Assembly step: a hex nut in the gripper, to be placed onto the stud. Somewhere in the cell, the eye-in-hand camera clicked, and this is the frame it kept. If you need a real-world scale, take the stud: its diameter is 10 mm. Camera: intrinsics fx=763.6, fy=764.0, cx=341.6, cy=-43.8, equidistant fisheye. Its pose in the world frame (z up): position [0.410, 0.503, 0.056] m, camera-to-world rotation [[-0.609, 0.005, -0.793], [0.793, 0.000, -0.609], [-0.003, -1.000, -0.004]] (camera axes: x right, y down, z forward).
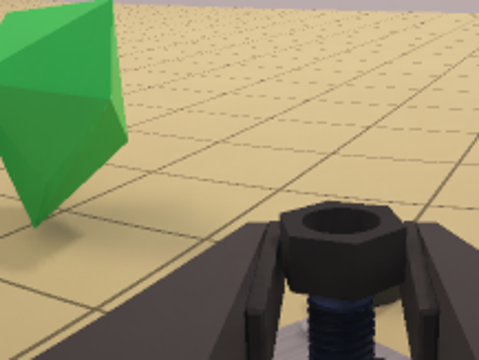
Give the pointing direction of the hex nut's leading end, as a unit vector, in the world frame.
[0.00, 0.00, -1.00]
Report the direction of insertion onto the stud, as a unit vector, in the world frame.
[0.00, 0.00, -1.00]
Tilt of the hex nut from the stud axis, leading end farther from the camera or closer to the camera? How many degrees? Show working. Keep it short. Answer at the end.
Leading end at (341, 275)
10 mm back along its center line: (341, 210)
If it were straight, that would be at (341, 210)
The difference has a component of 0.1 px farther from the camera
At about 2.36 px/mm, that's 0.1 / 2.36 = 0.0 mm
Its back end leans asin(0.0 / 10) = 0° that way
Final answer: 0°
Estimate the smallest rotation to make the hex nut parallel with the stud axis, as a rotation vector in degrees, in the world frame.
[0, 0, 0]
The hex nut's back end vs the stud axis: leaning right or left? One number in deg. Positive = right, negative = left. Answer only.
0
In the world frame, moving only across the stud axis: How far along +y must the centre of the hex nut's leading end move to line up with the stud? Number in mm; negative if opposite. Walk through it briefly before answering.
Move right ≈ 0.0 mm, along [-0.61, 0.79, 0.00]
Move farther from the camera ≈ 0.0 mm, along [-0.79, -0.61, 0.00]
y: 0.0 × 0.79 + 0.0 × -0.61 = 0.0 mm
Final answer: 0.0
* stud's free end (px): (341, 294)
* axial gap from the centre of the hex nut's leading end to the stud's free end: 3.0 mm
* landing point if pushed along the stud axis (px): (341, 294)
